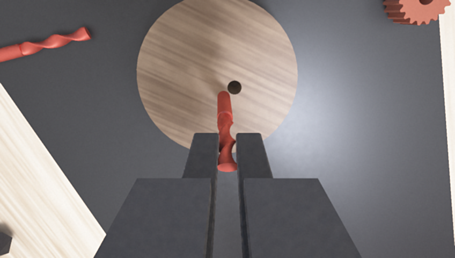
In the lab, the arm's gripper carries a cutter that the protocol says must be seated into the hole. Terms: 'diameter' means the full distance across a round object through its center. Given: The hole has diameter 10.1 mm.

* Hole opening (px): [234, 87]
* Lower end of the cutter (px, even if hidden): [223, 96]
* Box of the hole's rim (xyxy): [227, 80, 241, 94]
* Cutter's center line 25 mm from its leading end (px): [224, 108]
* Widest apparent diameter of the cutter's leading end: 10 px
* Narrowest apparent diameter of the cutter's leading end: 10 px
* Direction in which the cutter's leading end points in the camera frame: [-0.03, -0.41, 0.91]
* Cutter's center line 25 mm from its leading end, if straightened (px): [223, 107]
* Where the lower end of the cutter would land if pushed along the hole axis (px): [223, 96]
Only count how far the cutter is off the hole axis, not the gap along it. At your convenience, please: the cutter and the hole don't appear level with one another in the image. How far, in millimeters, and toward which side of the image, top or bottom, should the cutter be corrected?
Toward the top, 6.4 mm
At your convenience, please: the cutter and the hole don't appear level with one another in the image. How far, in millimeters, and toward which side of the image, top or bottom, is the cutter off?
Toward the bottom, 6.4 mm
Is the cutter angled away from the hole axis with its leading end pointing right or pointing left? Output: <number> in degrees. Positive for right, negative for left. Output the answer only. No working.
-2
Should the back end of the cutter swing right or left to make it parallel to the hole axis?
Left
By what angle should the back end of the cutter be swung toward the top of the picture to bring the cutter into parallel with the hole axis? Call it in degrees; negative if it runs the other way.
1
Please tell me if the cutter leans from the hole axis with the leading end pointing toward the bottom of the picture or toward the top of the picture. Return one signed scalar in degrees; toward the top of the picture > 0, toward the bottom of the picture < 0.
1
